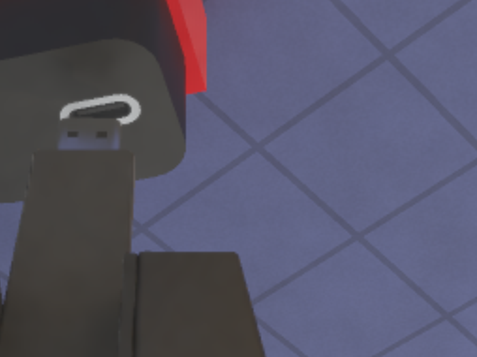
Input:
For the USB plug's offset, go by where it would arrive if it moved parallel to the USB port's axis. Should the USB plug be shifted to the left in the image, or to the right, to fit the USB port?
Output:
It should be shifted to the right.
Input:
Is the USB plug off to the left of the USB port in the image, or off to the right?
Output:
It's off to the left.
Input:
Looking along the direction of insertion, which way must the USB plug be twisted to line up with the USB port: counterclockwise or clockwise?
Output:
counterclockwise
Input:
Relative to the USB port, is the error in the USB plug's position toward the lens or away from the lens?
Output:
Toward the lens
